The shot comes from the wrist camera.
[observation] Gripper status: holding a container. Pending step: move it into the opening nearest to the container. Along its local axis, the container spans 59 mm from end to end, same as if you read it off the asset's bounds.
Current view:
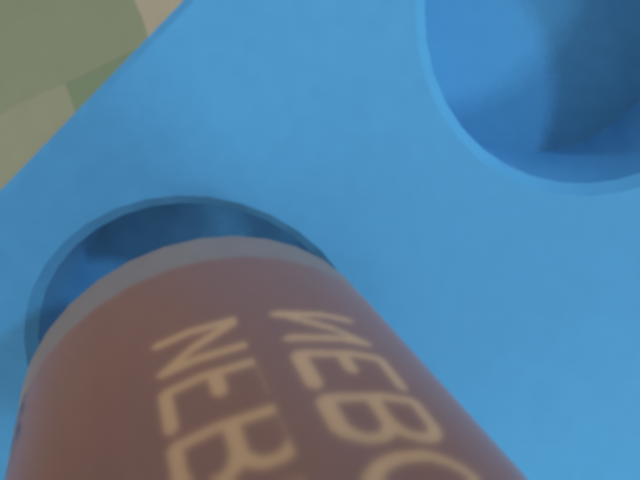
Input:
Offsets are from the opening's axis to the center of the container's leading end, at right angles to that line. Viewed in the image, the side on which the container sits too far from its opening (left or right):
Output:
Right
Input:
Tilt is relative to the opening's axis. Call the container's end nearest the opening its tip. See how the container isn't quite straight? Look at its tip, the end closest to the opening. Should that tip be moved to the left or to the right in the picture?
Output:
Right
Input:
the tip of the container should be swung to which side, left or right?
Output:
right
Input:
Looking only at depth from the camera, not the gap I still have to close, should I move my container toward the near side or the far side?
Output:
Toward the far side.
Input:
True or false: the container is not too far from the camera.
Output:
True
